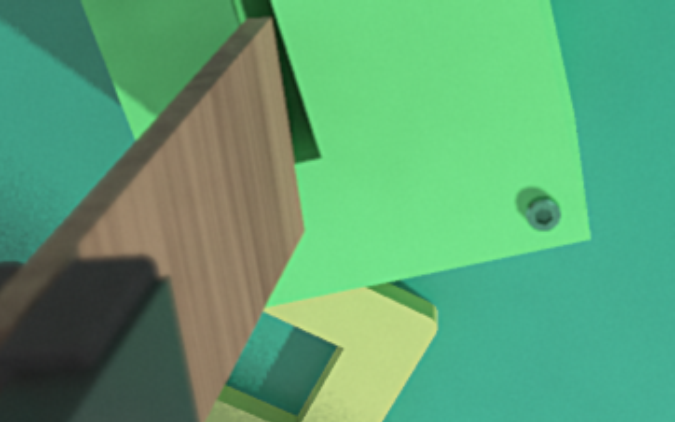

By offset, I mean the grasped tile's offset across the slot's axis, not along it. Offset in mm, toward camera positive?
-7.6 mm
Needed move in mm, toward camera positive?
7.6 mm
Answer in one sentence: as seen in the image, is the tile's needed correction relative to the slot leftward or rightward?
Its needed correction is leftward.
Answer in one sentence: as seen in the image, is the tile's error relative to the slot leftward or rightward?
Its error is rightward.
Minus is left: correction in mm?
-2.6 mm
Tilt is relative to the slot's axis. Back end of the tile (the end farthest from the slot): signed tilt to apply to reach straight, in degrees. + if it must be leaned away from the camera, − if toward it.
6°
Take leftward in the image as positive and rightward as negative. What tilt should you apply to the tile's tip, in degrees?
8°
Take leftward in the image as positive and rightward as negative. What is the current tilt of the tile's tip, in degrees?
-8°
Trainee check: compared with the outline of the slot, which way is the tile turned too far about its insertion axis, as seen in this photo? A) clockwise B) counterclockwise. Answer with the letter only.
A
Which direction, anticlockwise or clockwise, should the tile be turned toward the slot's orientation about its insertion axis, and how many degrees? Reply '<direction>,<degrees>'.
anticlockwise,7
